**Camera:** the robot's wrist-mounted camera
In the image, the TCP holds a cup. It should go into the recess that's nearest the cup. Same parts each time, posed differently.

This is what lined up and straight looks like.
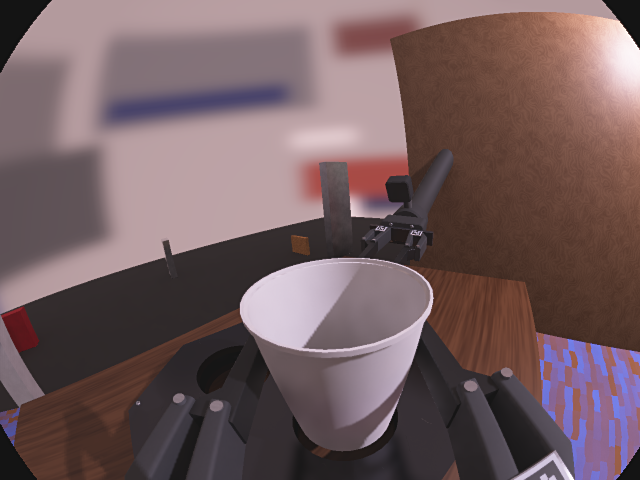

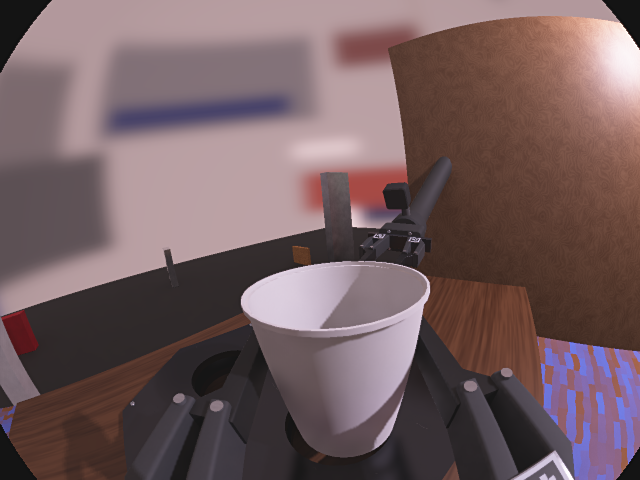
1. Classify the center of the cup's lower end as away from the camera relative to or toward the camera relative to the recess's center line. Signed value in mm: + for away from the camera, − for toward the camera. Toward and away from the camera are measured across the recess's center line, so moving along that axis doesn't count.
-2.5
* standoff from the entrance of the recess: 3.9 mm

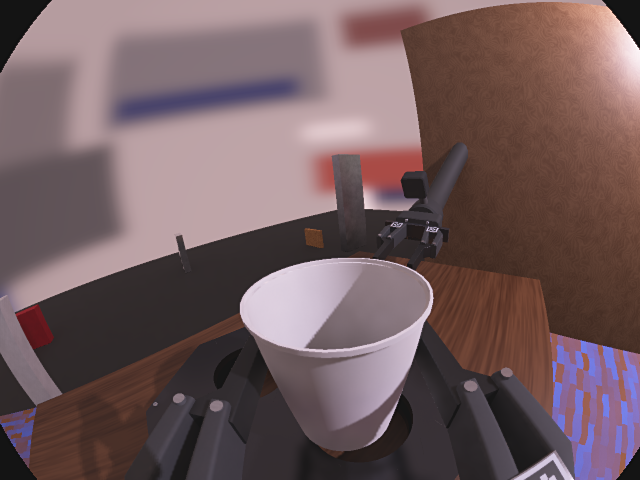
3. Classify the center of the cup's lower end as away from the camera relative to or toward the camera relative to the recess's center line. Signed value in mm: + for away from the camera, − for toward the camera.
0.1
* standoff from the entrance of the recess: 7.5 mm

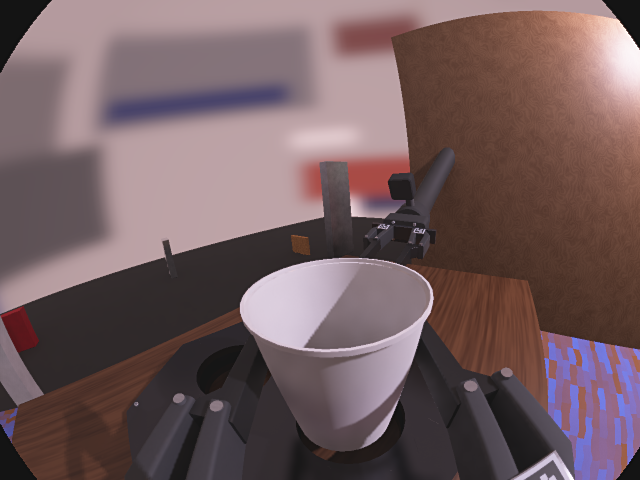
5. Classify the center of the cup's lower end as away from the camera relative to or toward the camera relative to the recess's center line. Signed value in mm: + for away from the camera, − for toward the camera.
3.2
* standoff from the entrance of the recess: 0.2 mm

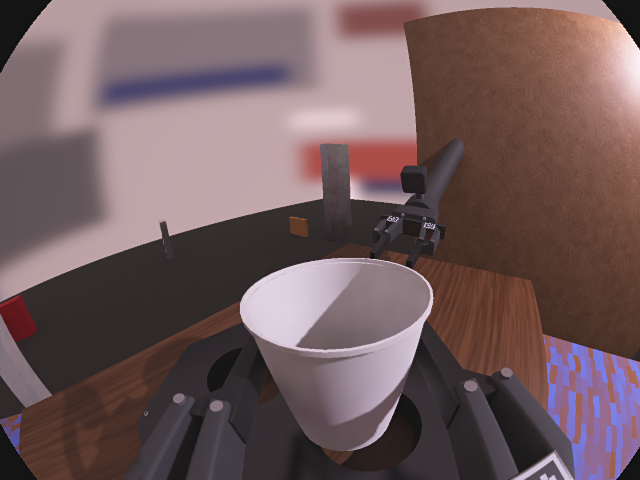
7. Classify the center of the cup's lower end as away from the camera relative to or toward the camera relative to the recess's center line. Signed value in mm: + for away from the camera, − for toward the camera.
4.6
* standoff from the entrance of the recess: 6.1 mm

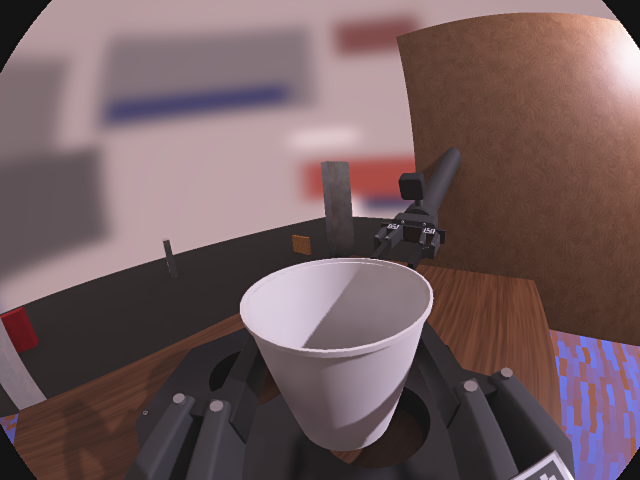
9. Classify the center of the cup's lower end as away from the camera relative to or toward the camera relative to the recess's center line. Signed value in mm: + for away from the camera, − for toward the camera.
6.0
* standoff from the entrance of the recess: 0.1 mm

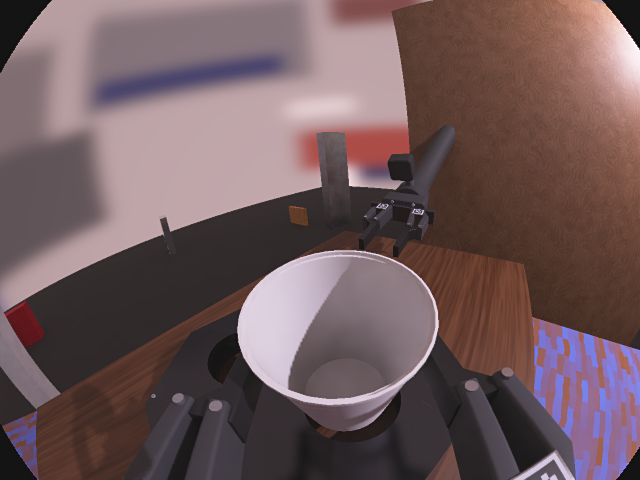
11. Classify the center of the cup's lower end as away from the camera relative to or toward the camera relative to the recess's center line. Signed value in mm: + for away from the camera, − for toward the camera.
2.8
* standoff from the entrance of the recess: 4.4 mm

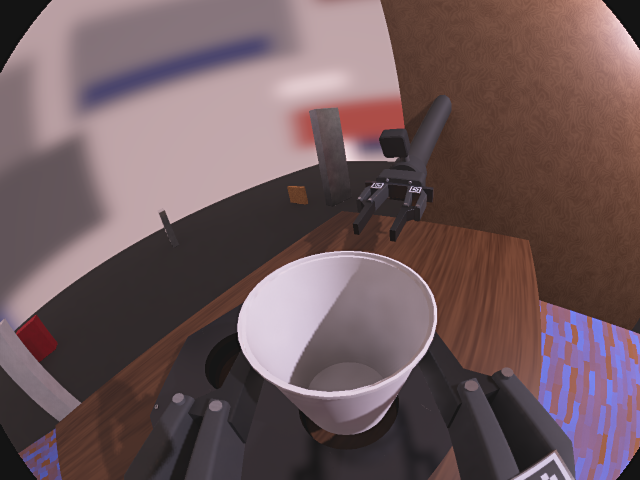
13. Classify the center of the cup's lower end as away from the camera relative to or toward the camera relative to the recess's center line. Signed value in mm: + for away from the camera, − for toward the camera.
4.3
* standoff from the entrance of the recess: 2.0 mm
